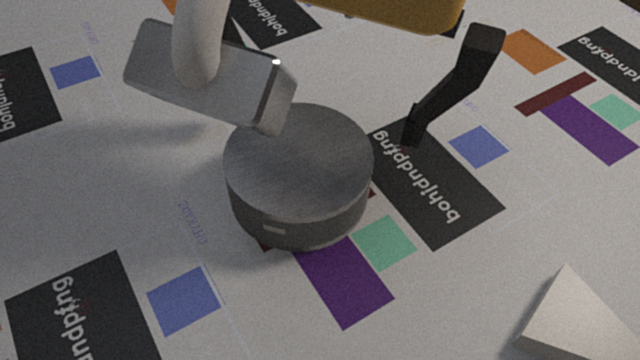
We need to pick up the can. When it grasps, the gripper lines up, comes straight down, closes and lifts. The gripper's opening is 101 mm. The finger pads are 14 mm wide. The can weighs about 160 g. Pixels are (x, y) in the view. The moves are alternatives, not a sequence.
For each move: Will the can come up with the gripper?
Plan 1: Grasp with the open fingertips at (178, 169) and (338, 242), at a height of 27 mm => No.
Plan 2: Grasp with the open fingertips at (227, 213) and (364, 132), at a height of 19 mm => Yes.
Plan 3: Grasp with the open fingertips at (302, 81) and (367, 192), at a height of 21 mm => No.
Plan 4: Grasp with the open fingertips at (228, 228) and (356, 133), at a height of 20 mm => Yes.
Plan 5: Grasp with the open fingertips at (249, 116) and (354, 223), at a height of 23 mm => Yes.
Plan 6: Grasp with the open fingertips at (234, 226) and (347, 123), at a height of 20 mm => Yes.
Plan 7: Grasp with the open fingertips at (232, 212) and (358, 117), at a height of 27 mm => Yes.
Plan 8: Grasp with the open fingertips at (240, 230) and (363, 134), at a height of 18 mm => Yes.
